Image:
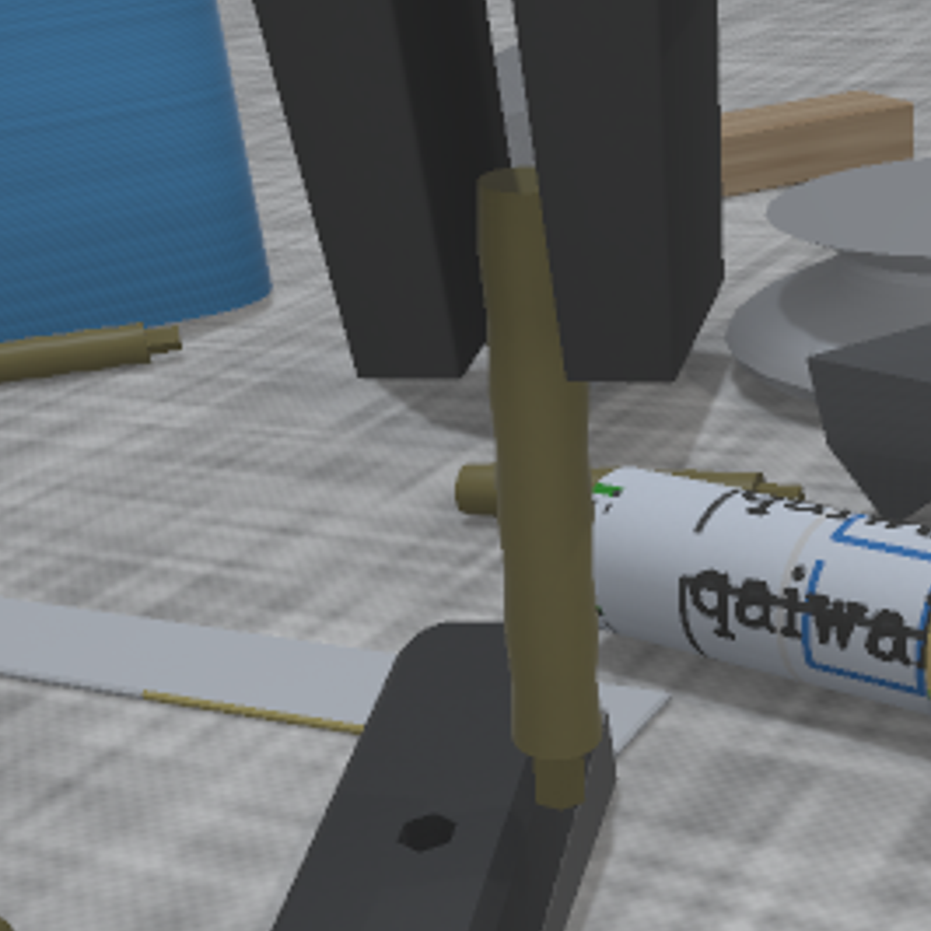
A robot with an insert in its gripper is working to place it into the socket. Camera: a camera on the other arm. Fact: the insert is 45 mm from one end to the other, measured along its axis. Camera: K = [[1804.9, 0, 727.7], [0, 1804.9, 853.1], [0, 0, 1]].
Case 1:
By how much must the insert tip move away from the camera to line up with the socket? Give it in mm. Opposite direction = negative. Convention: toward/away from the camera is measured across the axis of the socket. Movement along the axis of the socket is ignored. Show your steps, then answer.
Tip at x=560, y=796, socket at x=427, y=832
Gap along the axis ≈ 3.2 mm
Pushed straight in, it lands at x=566, y=828
Its miss has a component of 23.5 px nearer to the camera
Scale that way ≈ 7.84 px/mm
Offset = 23.5 / 7.84 = 3.0 mm
Answer: 3.0
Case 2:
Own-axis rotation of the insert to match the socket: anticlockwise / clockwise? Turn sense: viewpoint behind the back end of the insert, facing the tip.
clockwise
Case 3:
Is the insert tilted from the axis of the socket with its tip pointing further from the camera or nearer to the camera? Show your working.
If it were straight, the insert would be seen about 53° from end-on
It's seen about 59° from end-on
Its back end leans 59 - 53 = 6° further from the camera, so its tip points nearer to the camera
Answer: nearer
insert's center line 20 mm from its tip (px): x=547, y=552
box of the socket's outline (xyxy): [397, 814, 456, 851]
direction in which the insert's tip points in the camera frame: [0.00, 0.84, 0.54]
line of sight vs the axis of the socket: 53 degrees
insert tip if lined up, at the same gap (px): x=419, y=800
